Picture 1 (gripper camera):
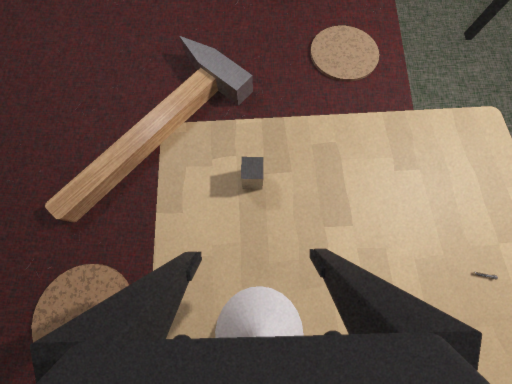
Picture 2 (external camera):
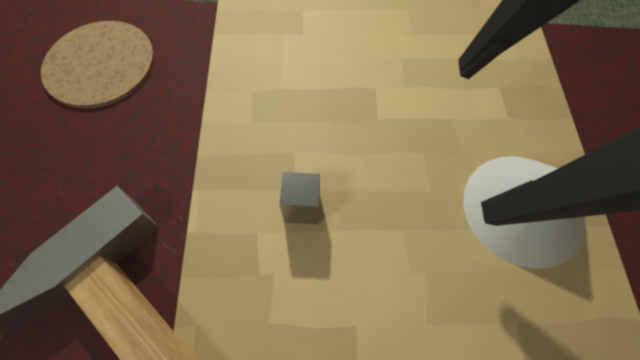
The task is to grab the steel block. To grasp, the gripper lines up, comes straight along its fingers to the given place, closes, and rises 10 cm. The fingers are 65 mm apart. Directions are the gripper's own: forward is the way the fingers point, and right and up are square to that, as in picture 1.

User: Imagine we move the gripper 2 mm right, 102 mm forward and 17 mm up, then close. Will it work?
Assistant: No

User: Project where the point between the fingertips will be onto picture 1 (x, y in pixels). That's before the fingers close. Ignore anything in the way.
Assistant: (256, 198)

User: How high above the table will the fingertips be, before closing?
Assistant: 7 mm

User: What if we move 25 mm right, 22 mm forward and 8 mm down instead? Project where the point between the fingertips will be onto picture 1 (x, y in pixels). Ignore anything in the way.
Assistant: (291, 251)

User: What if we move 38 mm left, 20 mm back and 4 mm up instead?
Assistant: (182, 265)

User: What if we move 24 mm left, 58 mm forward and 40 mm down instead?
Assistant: (228, 272)

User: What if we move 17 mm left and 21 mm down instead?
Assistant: (228, 286)
